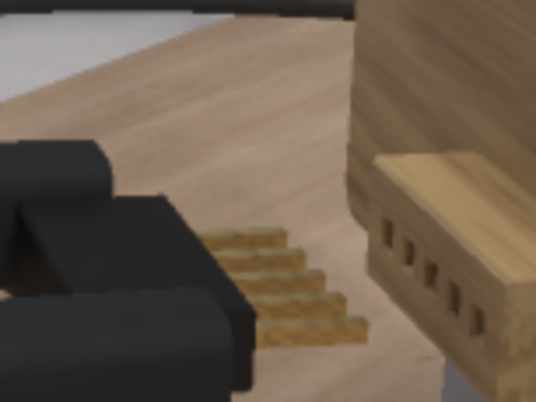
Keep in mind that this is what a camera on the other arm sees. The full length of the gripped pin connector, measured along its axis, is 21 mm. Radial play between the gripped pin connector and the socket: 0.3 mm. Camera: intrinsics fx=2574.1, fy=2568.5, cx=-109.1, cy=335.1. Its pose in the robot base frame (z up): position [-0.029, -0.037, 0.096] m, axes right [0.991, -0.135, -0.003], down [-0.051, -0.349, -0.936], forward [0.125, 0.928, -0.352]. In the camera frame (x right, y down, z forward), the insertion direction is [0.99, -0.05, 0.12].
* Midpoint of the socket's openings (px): (430, 278)
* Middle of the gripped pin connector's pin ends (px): (323, 281)
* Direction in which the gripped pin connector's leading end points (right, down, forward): [0.99, -0.05, 0.13]
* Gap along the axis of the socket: 8.2 mm
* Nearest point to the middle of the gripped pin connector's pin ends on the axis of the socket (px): (322, 283)
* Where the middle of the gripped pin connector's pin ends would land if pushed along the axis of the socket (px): (430, 276)
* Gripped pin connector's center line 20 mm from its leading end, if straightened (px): (56, 295)
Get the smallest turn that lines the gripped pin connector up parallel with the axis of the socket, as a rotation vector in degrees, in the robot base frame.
[0, 0, 0]
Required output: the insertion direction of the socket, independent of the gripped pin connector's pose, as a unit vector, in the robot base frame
[1.00, 0.00, 0.00]
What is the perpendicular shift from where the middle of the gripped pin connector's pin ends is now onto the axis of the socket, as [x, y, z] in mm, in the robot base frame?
[0.0, 0.0, -0.2]
